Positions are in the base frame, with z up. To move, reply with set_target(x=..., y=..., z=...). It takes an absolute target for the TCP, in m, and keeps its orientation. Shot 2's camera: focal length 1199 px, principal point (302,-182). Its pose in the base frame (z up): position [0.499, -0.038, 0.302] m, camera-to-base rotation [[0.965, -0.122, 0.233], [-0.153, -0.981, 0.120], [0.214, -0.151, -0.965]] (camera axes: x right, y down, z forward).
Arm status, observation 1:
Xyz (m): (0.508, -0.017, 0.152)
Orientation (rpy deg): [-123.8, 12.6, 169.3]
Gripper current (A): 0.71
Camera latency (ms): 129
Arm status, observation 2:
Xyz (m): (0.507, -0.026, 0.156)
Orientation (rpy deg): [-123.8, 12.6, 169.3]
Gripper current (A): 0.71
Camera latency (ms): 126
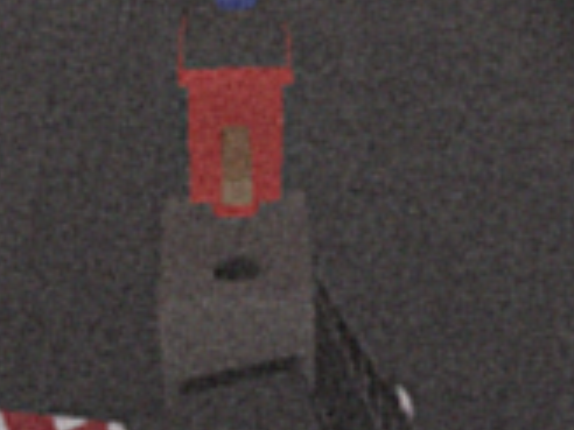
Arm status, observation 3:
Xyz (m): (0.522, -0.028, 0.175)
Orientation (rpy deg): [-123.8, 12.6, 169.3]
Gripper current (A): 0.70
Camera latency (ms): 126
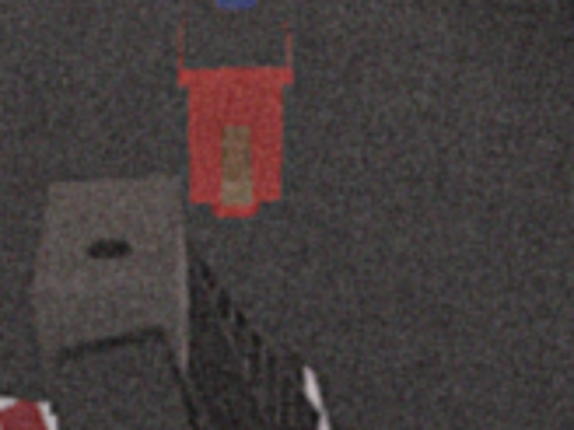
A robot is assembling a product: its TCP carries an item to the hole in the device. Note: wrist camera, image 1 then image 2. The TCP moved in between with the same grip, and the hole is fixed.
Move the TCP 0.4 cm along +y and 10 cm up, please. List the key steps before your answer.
Now at (0.522, -0.028, 0.175)
Move by (0.000, 0.004, 0.100)
x: 0.522 + 0.000 = 0.522
y: -0.028 + 0.004 = -0.024
z: 0.175 + 0.100 = 0.275
Answer: set_target(x=0.522, y=-0.024, z=0.275)

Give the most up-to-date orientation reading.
[-123.8, 12.6, 169.3]

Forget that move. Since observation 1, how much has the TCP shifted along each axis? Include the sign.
(0.014, -0.011, 0.023)
